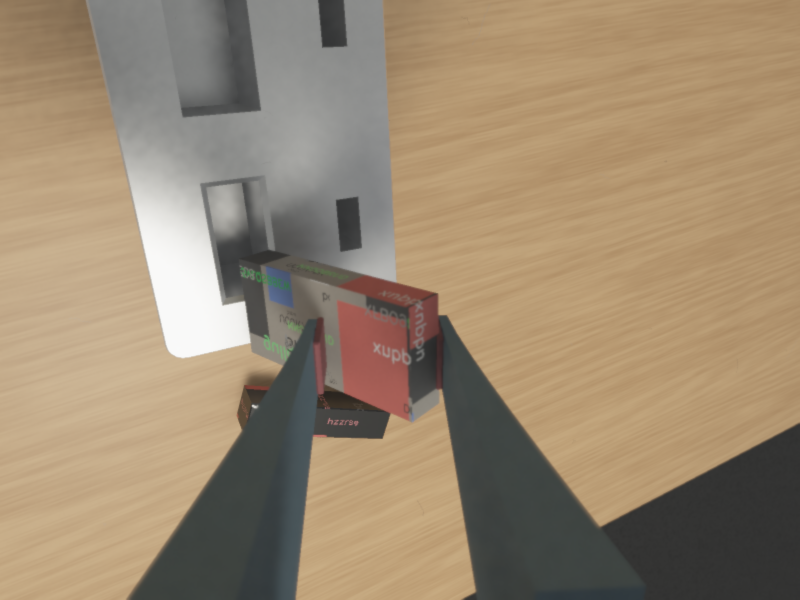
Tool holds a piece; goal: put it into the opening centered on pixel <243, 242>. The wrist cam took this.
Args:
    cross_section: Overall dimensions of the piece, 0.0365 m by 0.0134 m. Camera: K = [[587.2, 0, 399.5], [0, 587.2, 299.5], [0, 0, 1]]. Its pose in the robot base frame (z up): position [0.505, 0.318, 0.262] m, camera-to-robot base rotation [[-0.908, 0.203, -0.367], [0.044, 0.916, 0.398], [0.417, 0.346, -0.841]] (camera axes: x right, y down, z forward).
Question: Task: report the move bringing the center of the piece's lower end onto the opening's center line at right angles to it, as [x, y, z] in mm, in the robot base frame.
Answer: [2.4, -22.3, 0.0]

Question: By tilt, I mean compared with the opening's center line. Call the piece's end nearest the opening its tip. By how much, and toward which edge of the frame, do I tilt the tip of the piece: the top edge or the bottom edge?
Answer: 2° toward the top edge

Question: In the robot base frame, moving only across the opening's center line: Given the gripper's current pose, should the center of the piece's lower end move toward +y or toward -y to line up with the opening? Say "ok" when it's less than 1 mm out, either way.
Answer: -y

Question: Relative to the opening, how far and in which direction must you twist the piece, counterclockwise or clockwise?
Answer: Twist it 2° counterclockwise.

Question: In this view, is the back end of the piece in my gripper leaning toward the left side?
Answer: No

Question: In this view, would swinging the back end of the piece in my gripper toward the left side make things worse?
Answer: No

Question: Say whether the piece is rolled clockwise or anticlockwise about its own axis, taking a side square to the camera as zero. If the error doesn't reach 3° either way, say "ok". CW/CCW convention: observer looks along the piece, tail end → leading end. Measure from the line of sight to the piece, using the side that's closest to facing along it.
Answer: anticlockwise

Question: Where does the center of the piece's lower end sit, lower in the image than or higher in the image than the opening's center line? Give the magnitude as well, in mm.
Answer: 22.2 mm lower

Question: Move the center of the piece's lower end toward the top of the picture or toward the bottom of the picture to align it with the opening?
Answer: up

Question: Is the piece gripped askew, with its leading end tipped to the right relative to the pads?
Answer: no

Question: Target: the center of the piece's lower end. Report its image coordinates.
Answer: (260, 301)

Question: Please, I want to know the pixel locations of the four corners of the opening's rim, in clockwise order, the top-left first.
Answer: (206, 188), (260, 181), (275, 290), (226, 300)

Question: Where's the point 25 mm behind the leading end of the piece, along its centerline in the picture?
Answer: (305, 317)

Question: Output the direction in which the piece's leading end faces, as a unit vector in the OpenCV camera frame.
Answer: [-0.77, -0.22, 0.61]

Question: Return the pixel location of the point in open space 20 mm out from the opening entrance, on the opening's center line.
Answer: (254, 258)

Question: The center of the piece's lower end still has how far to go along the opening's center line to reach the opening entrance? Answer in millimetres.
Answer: 3.4 mm

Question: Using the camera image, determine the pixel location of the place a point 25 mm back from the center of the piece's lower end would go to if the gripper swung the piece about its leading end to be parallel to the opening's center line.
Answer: (276, 327)

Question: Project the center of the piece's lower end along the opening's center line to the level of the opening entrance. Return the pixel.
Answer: (258, 298)

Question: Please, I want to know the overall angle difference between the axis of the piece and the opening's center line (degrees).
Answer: 25
